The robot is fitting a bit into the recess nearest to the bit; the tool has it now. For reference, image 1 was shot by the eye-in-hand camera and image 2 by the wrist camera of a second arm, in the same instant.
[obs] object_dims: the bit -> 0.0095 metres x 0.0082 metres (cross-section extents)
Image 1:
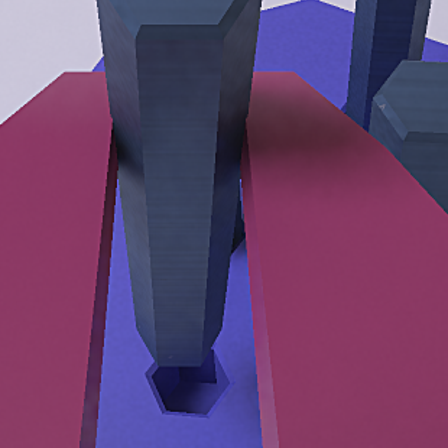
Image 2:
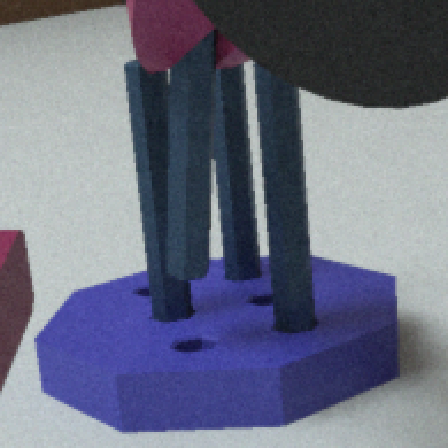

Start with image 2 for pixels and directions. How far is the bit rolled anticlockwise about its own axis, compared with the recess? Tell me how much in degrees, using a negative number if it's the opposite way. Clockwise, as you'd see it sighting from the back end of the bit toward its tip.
+6
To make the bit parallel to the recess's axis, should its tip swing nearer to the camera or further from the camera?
Nearer
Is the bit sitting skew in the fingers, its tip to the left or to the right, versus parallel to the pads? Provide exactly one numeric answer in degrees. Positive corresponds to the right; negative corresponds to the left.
0
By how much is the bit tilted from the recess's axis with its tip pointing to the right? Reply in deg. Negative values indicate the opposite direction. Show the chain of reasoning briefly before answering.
Tip at (188, 273)
30 mm back along its center line: (191, 136)
If it were straight, that would be at (173, 131)
The difference has a component of 17.3 px to the right
At about 5.01 px/mm, that's 17.3 / 5.01 = 3.5 mm
Its back end leans asin(3.5 / 30) = 7° that way, so its tip points to the left
Answer: -7
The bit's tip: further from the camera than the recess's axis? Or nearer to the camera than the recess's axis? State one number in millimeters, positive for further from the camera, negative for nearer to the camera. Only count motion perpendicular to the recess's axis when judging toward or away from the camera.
-1.6
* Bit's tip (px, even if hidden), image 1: (179, 330)
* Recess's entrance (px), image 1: (190, 377)
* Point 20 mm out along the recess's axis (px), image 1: (179, 302)
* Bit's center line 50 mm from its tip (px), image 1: (179, 131)
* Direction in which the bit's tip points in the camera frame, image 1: [0.00, 0.47, 0.88]
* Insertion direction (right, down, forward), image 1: [0.07, 0.61, 0.79]
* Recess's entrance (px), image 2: (194, 343)
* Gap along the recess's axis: 16.3 mm
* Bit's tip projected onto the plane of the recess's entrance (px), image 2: (195, 345)
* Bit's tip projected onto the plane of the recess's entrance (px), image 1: (187, 389)
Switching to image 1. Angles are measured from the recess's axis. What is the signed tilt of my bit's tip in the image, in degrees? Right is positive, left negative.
-2°
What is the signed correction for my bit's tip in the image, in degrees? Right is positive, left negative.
2°
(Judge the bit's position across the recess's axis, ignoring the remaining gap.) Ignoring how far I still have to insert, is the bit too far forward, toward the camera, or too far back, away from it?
It's too far forward.
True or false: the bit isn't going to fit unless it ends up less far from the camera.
False
